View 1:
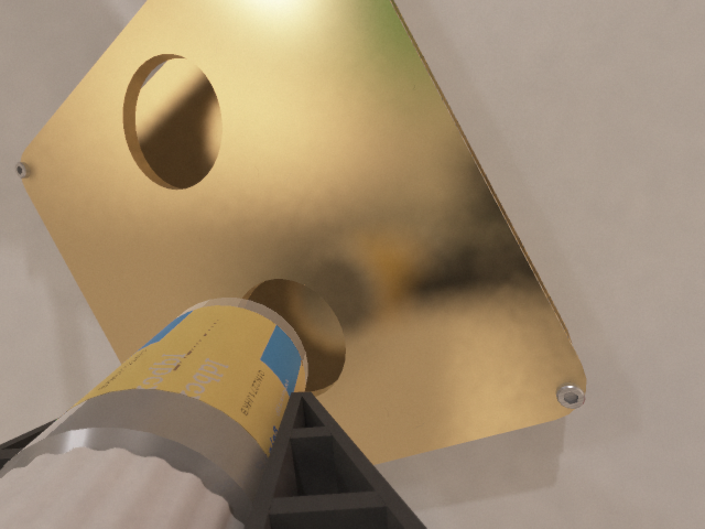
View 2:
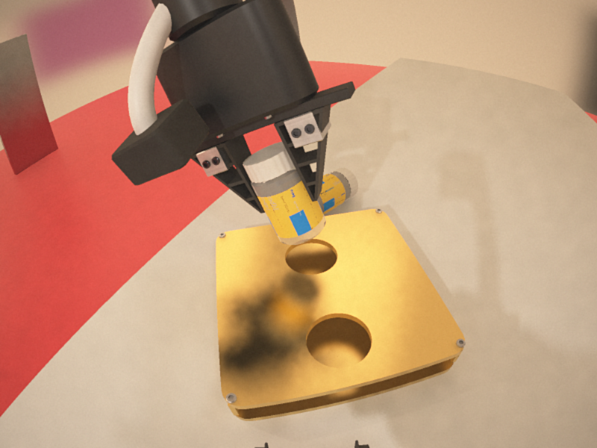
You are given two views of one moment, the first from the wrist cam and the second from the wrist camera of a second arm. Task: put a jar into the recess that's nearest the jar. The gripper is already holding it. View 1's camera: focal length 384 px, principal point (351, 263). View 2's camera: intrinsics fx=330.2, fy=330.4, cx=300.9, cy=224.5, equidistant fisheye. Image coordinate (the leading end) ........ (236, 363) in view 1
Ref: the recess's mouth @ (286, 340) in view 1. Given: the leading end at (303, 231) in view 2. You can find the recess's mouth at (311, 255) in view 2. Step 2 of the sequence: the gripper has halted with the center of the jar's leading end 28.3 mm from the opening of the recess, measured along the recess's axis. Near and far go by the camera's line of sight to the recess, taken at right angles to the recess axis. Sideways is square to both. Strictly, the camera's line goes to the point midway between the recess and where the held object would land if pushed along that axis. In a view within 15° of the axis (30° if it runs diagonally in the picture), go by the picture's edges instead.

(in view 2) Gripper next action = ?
Tilt the jar's tail end 20° to the right and 8° nearer to the camera, pivoting on its leading end. Shift the jar 5.1 mm to the right and 5.1 mm further from the camera. Then push it straight in.
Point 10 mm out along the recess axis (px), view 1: (269, 354)
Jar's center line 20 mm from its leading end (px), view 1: (205, 415)
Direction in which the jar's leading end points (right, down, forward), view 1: [0.00, -0.24, 0.97]
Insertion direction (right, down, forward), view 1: [0.36, -0.21, 0.91]
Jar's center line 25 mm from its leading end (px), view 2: (289, 200)
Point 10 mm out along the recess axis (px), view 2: (310, 245)
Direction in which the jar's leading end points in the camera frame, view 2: [0.38, 0.81, 0.46]
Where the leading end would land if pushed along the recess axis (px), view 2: (304, 260)
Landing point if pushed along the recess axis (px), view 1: (294, 322)

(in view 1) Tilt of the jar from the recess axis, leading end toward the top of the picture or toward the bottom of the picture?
Up
